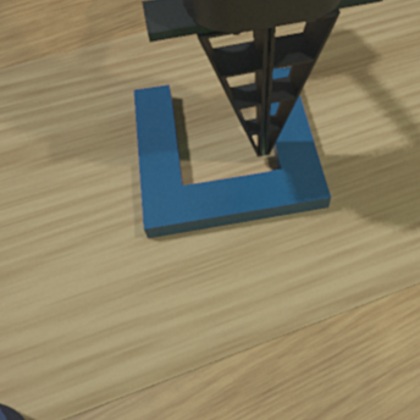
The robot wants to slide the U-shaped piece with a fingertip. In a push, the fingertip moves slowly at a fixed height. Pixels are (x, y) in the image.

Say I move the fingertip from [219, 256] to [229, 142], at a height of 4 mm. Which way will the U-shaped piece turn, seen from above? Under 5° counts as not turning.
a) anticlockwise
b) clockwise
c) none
c
